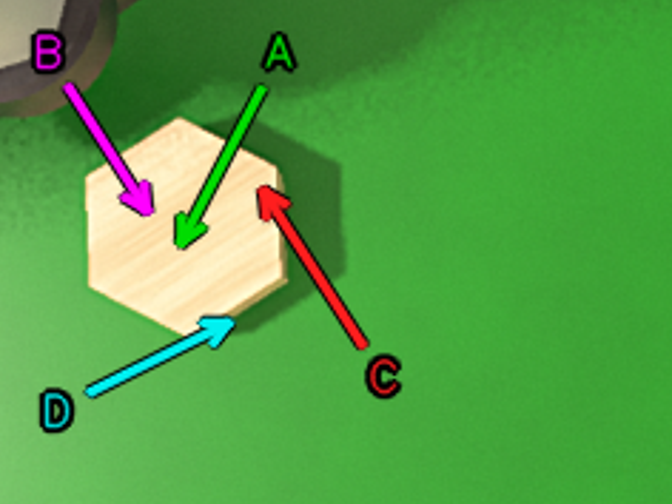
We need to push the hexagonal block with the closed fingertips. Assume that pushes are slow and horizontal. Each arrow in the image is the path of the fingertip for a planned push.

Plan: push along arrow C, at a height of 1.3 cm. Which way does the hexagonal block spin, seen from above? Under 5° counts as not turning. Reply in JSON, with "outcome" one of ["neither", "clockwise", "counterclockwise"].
{"outcome": "counterclockwise"}
